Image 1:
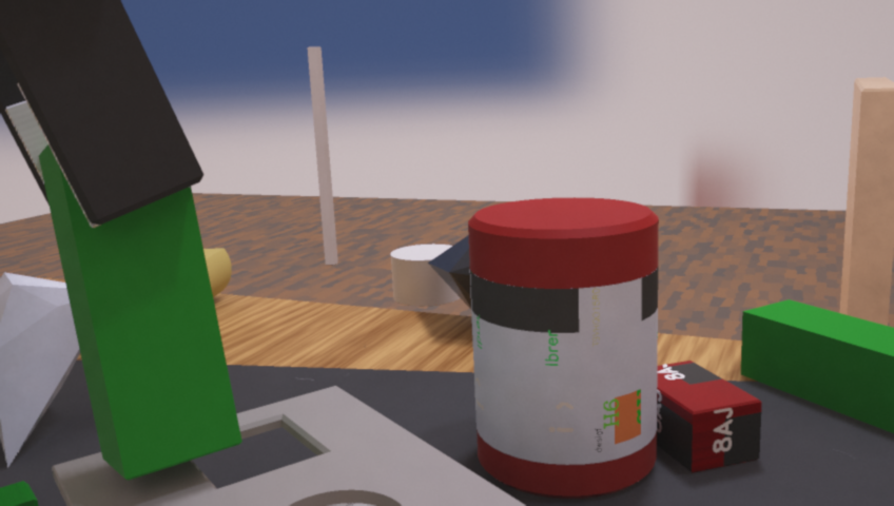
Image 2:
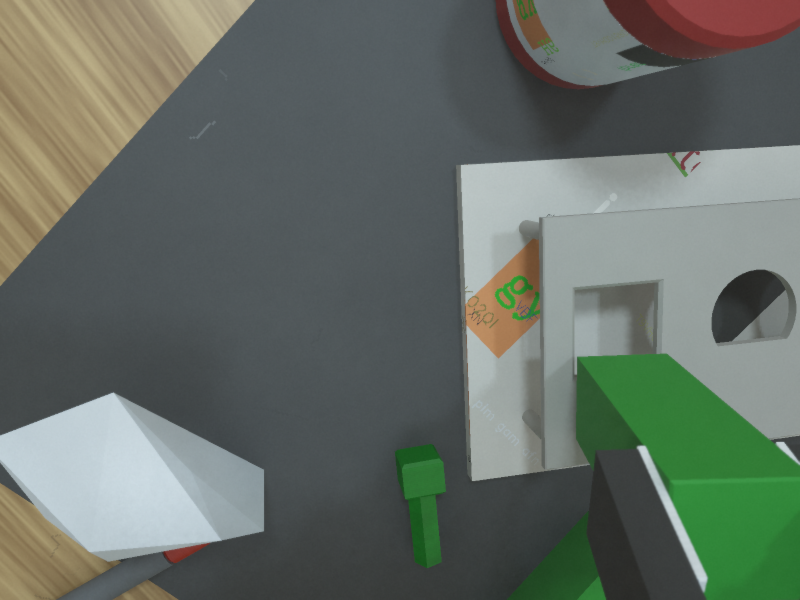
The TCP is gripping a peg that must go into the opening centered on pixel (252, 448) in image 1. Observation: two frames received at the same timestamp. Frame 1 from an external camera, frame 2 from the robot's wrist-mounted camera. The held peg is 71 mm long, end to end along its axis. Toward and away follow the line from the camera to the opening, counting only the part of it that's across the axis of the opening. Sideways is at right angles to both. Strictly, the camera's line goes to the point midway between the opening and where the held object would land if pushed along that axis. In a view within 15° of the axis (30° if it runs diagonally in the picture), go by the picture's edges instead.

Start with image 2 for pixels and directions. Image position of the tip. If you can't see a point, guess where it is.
(620, 396)

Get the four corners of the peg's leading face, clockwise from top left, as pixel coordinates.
(578, 357), (664, 354), (660, 433), (577, 435)

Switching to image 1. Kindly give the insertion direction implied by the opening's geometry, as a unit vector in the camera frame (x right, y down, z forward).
[0.05, 0.97, 0.22]

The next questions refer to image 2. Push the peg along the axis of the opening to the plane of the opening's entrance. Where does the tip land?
(612, 391)

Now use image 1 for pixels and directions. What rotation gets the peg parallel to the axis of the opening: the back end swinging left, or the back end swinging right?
Right

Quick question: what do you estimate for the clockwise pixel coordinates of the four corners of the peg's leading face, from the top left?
(106, 460), (207, 429), (239, 444), (128, 480)

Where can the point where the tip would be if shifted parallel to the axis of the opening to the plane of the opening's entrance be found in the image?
(173, 469)

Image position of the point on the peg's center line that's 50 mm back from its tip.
(126, 233)

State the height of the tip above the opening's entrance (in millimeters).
4 mm

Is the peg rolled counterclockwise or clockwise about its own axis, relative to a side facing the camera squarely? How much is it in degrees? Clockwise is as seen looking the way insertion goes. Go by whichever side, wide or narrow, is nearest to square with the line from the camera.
Counterclockwise, 12°

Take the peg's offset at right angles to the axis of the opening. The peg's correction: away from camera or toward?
Away from the camera.

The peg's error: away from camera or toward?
Toward the camera.

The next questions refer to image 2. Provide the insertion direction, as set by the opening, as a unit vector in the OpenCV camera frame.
[-0.18, -0.20, 0.96]

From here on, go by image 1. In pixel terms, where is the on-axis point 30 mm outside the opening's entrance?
(239, 326)

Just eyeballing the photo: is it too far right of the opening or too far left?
It's too far left.

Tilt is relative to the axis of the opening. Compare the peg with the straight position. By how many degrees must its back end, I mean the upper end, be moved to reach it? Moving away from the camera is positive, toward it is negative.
-11°

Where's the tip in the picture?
(171, 452)

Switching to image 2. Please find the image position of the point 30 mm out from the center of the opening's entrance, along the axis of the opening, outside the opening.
(679, 360)

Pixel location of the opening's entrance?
(618, 330)

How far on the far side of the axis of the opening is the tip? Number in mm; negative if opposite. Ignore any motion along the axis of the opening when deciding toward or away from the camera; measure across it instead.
+9

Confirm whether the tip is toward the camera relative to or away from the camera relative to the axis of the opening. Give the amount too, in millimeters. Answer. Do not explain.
Away, 9 mm
